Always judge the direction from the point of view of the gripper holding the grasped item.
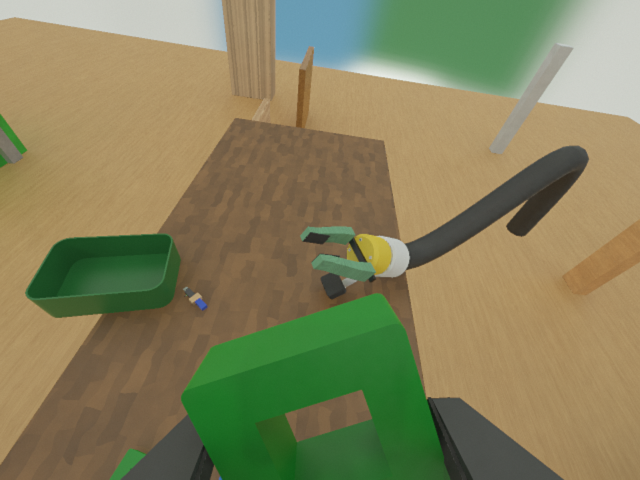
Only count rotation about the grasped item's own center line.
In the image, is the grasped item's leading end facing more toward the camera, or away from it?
away
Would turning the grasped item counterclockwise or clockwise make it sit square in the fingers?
clockwise
